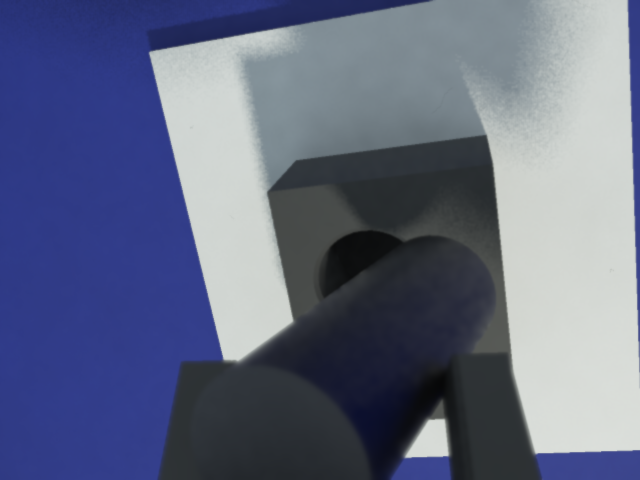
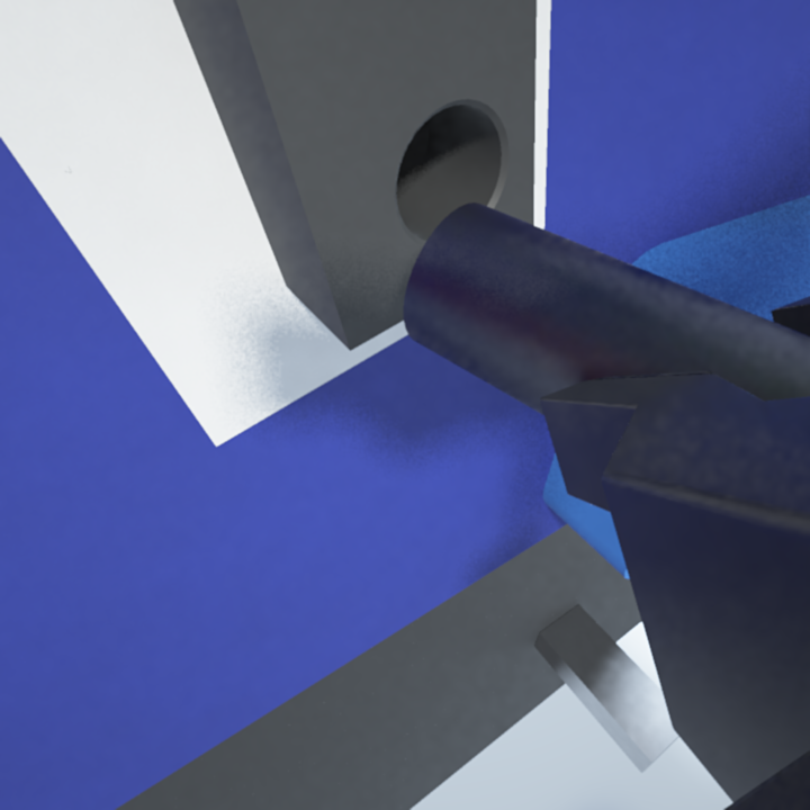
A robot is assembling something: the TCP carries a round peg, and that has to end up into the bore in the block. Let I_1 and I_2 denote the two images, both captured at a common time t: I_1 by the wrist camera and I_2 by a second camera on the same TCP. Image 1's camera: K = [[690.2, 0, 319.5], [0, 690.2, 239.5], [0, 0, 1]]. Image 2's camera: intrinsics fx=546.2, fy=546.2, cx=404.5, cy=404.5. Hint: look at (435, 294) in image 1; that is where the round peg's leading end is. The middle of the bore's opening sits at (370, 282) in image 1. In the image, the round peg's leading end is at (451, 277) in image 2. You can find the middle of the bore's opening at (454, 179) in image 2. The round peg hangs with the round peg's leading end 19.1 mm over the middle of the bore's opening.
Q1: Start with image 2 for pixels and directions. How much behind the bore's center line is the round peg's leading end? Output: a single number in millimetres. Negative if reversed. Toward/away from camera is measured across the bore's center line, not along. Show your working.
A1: Image 2: leading end at (451, 277), bore at (454, 179)
Image 1: leading end at (435, 294), bore at (370, 282)
Let g be the gap along the axis, d the offset away from image 2's camera, and s the offset downward in image 2
s ≈ 14.3 mm
In image 2 it looks 6.1 mm out along the axis: 0.68 g + 0.73 d - 0.07 s = 6.1
In image 1 it looks 13.1 mm across the axis (right is positive): -0.92 d + 0.39 s = 13.1
Solving: g = 19.2 mm, d = -8.2 mm
Final answer: -8.2
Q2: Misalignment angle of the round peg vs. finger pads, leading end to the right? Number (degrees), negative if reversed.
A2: -25
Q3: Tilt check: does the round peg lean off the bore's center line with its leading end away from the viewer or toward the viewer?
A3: toward
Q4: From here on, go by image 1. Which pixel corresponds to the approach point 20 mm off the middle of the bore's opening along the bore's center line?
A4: (359, 320)
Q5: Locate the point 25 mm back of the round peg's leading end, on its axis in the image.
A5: (392, 339)
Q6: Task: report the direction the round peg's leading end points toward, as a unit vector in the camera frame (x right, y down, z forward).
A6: [0.43, -0.23, 0.87]
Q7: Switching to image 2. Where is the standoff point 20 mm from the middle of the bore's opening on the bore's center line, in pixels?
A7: (528, 216)
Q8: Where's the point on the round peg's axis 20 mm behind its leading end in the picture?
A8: (558, 329)
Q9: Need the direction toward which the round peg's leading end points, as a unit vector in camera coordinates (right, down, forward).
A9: [-0.76, -0.49, 0.43]
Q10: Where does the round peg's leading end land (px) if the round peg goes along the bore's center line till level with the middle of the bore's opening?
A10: (388, 234)
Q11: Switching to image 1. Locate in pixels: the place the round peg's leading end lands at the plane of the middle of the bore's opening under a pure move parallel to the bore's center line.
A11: (437, 259)
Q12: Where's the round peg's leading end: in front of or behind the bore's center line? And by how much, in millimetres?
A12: 8.5 mm in front
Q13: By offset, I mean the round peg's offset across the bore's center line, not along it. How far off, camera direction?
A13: 8.5 mm too close to the camera.
